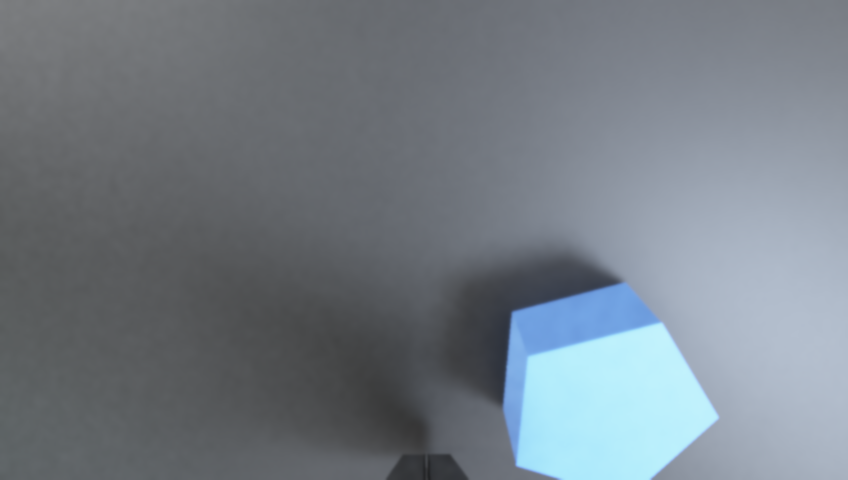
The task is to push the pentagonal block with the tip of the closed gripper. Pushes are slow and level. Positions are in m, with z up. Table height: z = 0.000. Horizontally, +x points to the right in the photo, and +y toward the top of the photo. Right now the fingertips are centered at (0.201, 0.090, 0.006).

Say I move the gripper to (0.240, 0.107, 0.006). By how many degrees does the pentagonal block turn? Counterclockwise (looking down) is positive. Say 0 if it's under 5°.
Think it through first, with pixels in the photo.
The push goes from (426, 467) to (592, 407).
In the photo, it goes mostly right.
The center of mass is at (595, 387). Projected to the push's height, it's at (590, 377).
The push's line passes below the center of mass.
Pushing right, below the center of mass, turns it counterclockwise.
Answer: 23
